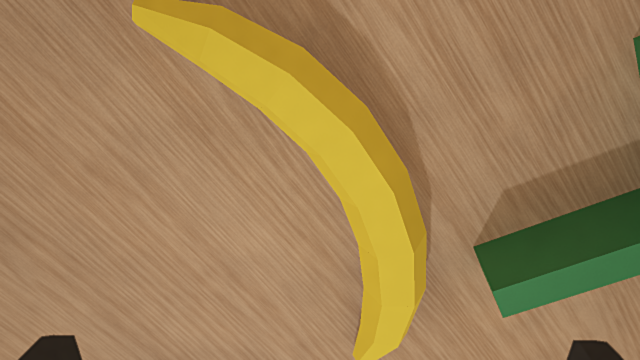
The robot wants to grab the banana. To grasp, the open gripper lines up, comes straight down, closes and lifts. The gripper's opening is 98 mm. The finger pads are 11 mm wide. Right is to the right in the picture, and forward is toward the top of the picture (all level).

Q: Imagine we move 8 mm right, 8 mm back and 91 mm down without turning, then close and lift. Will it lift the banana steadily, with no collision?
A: No.

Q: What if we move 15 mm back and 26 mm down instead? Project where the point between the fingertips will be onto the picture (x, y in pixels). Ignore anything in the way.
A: (323, 314)

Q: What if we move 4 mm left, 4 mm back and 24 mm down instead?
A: (307, 288)

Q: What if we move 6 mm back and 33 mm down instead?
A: (323, 271)

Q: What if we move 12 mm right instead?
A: (383, 353)
